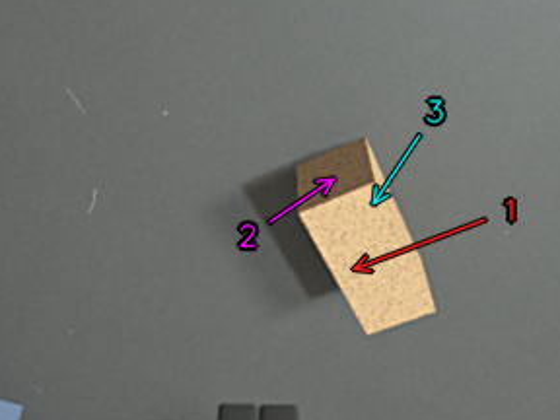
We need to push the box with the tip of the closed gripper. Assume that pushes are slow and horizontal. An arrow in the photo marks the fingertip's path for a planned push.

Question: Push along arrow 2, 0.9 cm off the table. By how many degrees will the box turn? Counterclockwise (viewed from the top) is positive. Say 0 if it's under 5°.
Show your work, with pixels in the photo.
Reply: The push goes from (270, 221) to (333, 179).
In the photo, it goes mostly right.
The center of mass is at (366, 238). Projected to the push's height, it's at (363, 225).
The push's line passes above the center of mass.
Pushing right, above the center of mass, turns it clockwise.
Answer: -30
